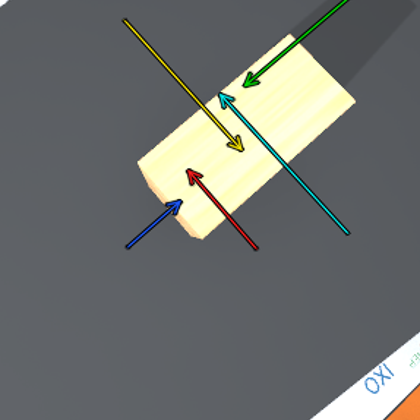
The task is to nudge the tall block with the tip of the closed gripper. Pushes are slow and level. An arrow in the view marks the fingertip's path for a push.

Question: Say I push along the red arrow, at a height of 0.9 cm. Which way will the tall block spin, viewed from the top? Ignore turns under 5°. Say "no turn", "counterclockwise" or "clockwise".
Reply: clockwise
